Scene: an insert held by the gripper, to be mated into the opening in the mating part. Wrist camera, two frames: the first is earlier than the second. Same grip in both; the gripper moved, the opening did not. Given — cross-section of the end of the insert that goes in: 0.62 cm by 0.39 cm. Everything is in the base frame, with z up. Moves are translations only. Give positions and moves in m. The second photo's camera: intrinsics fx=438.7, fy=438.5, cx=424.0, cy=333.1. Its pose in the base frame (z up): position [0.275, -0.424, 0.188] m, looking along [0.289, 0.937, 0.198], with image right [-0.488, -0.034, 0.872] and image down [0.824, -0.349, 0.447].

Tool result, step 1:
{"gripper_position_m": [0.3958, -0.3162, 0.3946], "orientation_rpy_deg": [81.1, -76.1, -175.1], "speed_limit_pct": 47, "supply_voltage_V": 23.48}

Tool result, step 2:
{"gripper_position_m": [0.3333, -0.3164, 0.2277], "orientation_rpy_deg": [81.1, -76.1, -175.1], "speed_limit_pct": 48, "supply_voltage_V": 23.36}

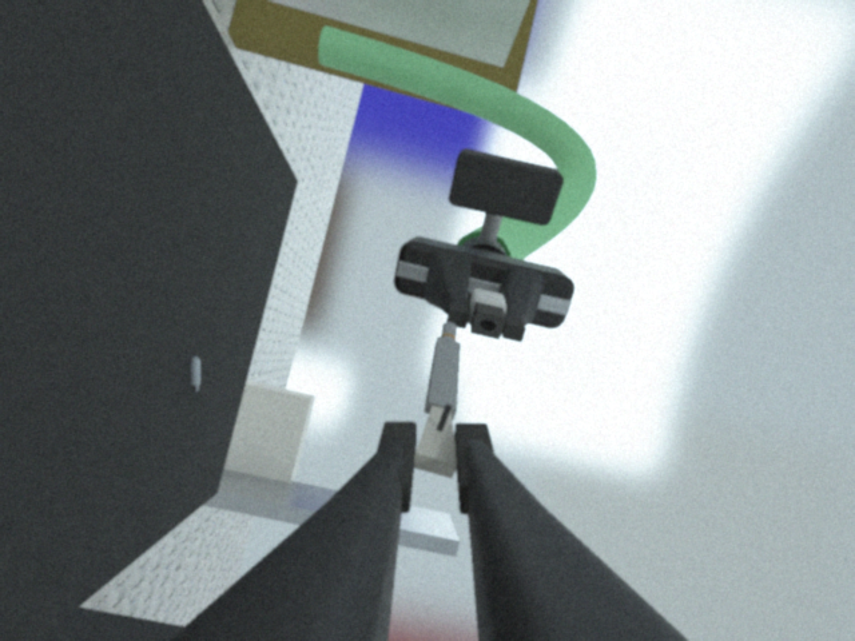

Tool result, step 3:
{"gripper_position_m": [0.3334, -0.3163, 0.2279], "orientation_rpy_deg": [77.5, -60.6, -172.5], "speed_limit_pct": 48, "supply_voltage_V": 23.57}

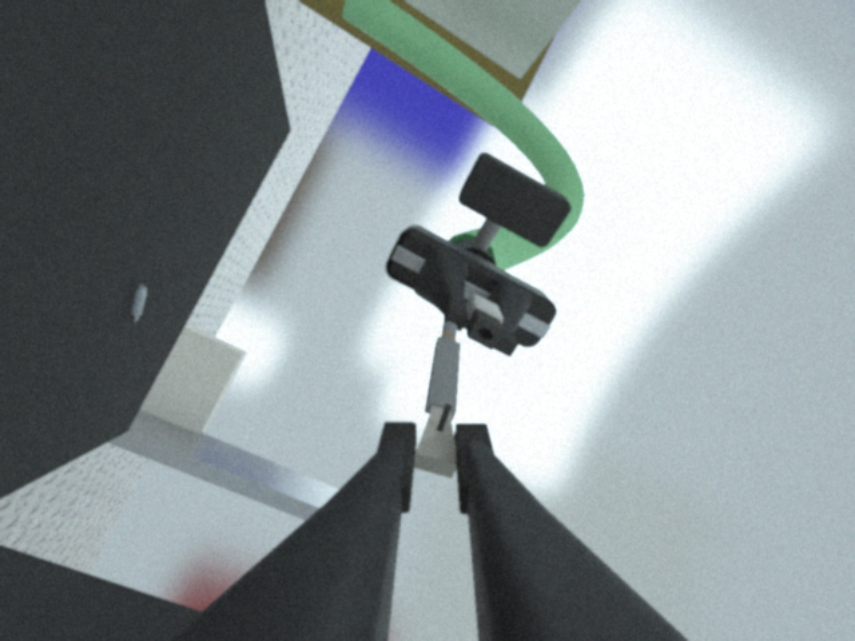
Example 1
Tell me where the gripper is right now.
[0.3334, -0.3163, 0.2279]
